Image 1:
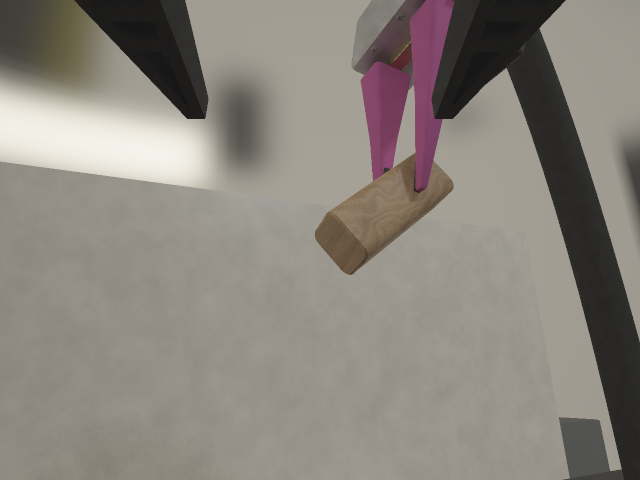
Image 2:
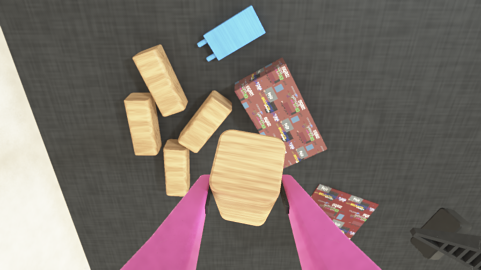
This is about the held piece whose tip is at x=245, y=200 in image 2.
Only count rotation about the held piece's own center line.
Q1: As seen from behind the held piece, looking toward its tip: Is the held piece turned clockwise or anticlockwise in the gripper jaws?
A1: clockwise
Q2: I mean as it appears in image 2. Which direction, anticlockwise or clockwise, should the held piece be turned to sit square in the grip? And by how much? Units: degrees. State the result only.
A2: anticlockwise, 10.8 deg
